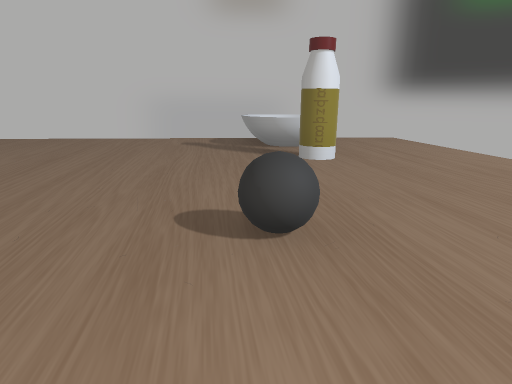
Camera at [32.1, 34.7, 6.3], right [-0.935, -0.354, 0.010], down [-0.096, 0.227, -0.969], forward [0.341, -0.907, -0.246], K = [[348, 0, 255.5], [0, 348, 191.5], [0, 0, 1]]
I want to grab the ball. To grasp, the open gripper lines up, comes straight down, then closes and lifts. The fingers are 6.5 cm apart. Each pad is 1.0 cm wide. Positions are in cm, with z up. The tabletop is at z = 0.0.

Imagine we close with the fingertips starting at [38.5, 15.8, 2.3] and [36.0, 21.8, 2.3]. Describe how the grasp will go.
It's held firmly, and lifts cleanly.
